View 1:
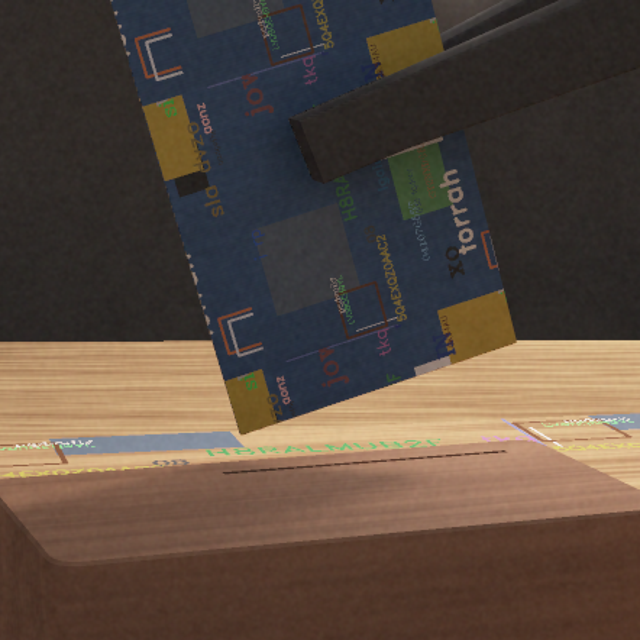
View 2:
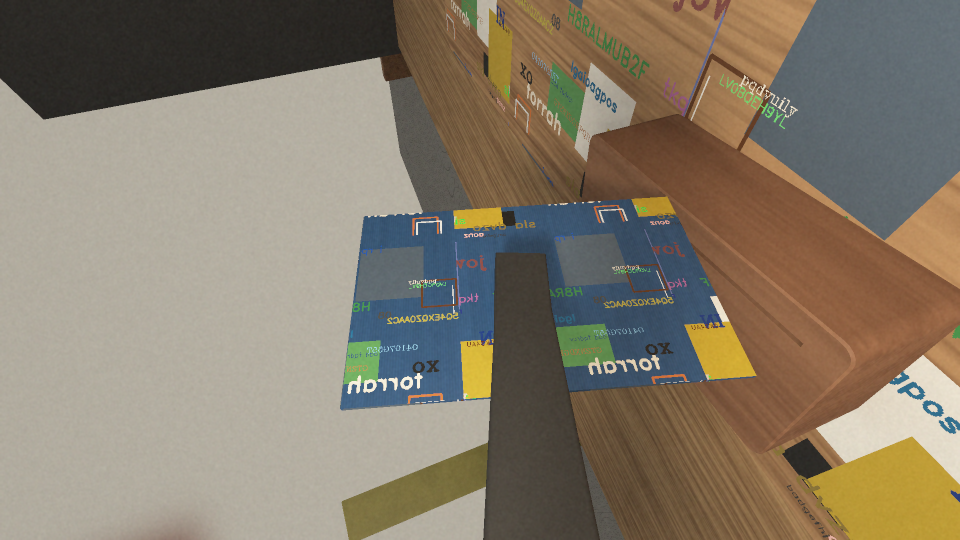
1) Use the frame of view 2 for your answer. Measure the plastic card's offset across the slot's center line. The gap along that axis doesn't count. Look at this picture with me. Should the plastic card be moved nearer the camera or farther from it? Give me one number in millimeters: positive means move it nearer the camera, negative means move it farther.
-9.6 mm
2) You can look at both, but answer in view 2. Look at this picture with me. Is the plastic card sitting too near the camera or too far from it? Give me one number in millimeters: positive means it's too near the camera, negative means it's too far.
+9.6 mm
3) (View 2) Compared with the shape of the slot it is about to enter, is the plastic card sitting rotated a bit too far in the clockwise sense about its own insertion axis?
Yes
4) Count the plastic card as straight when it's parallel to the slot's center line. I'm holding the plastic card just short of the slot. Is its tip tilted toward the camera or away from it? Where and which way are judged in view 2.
Toward the camera.
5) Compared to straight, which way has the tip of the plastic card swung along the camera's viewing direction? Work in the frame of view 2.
Toward the camera
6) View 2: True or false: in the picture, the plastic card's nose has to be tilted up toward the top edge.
True
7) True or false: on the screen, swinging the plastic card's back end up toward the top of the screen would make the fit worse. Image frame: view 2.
True
